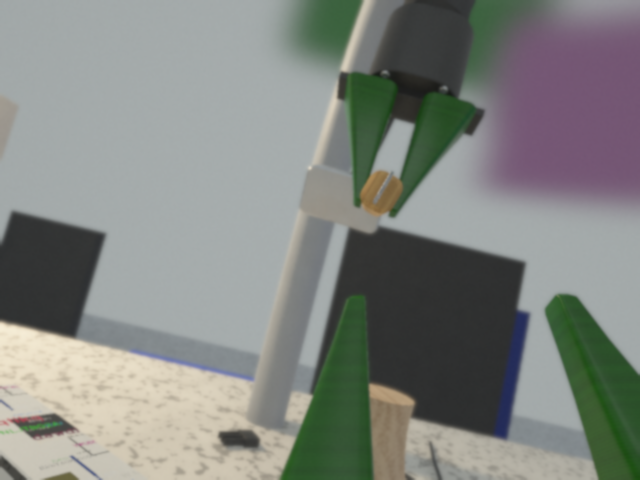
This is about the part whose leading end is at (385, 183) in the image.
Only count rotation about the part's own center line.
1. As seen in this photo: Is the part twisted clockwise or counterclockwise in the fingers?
clockwise
